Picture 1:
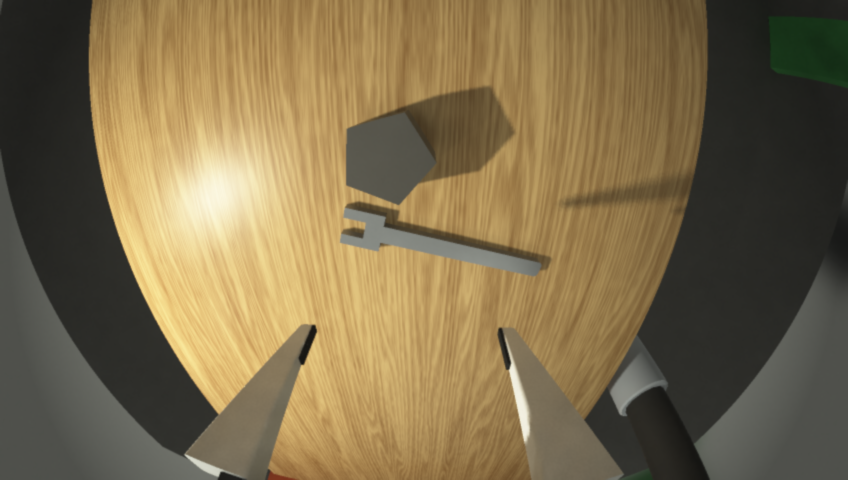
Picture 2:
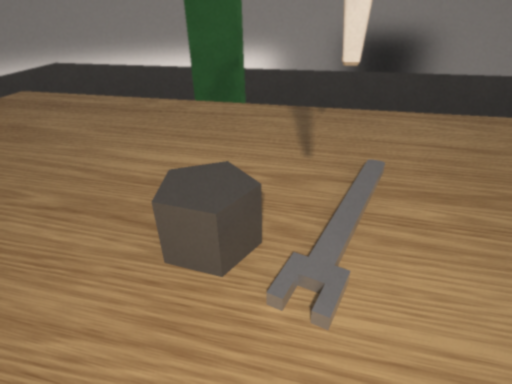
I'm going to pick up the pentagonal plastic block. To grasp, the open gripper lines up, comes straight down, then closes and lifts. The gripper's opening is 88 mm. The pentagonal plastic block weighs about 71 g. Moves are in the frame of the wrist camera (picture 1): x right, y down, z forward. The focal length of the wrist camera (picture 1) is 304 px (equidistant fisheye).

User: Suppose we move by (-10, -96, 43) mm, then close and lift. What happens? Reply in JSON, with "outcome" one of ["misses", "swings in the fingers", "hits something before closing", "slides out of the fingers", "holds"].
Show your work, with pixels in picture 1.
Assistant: Open fingertips: (325, 156) and (464, 154)
Their height above the table: 24 mm
Way in: clear.
The fingers overlap it by 15 mm from their tips.
Width at the pads: 52 mm
Once gripped, the pads press on it about 20° from head-on.
Weight: about 71 g
Center of mass: (389, 153), 2 mm horizontally from the middle of where it's gripped
The pads can hold that.
Answer: {"outcome": "holds"}

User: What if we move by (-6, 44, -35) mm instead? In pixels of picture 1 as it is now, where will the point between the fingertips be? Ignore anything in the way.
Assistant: (389, 451)

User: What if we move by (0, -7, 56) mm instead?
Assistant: (410, 296)

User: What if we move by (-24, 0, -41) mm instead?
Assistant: (332, 362)

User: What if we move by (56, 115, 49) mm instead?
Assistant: (486, 450)

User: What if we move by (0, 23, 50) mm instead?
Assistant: (410, 341)

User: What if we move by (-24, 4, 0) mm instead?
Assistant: (355, 337)

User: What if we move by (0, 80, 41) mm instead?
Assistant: (410, 422)

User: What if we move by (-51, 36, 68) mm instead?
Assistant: (341, 347)
